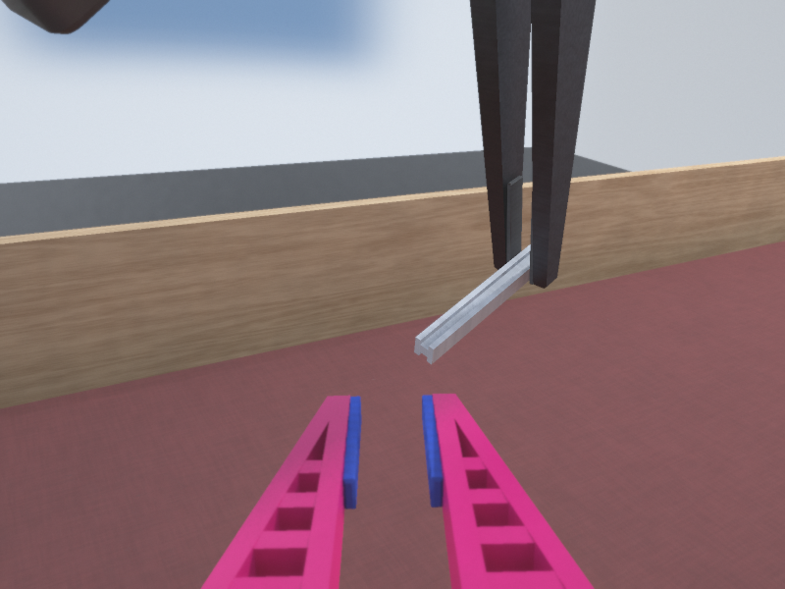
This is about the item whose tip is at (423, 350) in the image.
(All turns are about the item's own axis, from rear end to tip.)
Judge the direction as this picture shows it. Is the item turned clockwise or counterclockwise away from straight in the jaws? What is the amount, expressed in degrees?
clockwise, 11°
